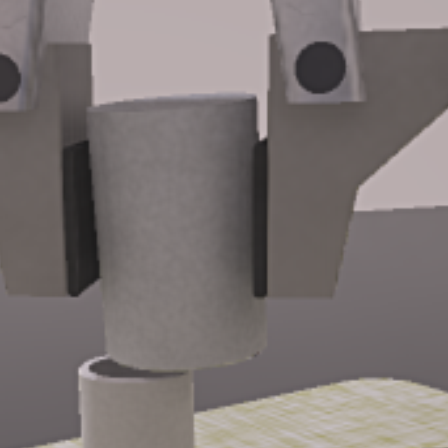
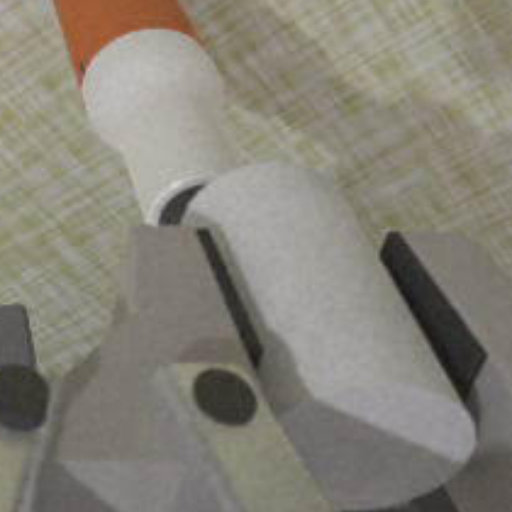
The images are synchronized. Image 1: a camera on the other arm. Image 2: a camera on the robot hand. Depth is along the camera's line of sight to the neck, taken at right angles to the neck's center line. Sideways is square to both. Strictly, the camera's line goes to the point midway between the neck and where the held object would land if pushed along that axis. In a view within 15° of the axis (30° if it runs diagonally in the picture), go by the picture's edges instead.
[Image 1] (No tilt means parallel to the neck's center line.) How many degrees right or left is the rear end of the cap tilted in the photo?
2° left.
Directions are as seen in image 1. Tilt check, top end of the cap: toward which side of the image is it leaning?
Left
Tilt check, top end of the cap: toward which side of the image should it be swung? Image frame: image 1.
Right
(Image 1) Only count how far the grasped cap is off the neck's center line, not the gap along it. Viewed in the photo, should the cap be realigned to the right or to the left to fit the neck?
Left
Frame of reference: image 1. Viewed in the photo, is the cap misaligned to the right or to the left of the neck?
Right
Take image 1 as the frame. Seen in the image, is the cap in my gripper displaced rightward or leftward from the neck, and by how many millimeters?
Rightward, 5.6 mm
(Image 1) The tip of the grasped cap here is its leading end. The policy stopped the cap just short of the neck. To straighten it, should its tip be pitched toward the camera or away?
Its tip should be pitched toward the camera.
